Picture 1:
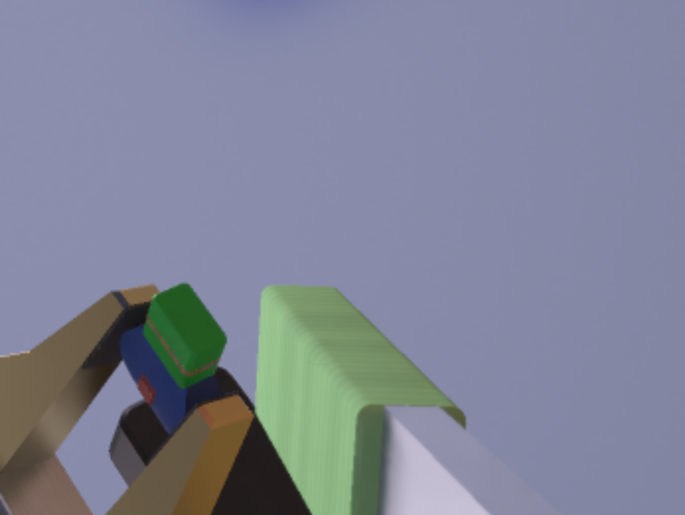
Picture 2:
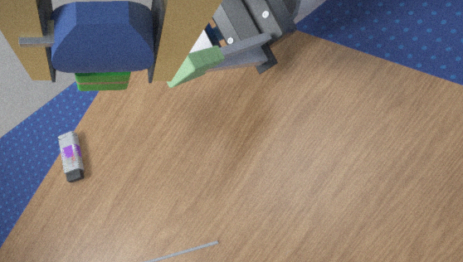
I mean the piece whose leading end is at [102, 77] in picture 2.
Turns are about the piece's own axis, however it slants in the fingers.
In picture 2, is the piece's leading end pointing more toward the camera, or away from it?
Away

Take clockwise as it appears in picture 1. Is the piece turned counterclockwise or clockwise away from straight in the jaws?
Clockwise

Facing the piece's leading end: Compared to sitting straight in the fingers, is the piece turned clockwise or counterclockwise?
Clockwise

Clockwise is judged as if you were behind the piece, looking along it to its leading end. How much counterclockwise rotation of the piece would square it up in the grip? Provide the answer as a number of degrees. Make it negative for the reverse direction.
-2.0

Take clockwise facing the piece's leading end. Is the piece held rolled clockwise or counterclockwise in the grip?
Clockwise
